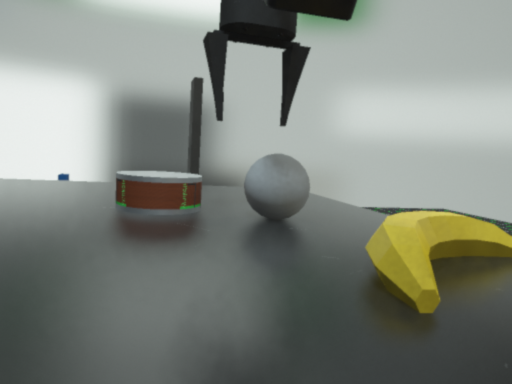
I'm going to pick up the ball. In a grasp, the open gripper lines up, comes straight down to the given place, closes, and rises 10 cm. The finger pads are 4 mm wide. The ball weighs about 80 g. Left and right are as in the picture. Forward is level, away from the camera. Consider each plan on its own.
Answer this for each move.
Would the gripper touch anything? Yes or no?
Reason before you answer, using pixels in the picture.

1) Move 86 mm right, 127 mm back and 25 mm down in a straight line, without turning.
Path of the gripper's tip: (251, 123) to (380, 156)
Height above the table: 91 mm to 66 mm
Nothing is in the way.
Answer: No

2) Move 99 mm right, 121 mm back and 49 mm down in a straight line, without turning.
Path of the gripper's tip: (251, 123) to (392, 192)
Height above the table: 91 mm to 42 mm
Nothing is in the way.
Answer: No

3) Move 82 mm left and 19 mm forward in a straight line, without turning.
Path of the gripper's tip: (251, 123) to (172, 120)
Height above the table: 91 mm to 91 mm
Nothing is in the way.
Answer: No
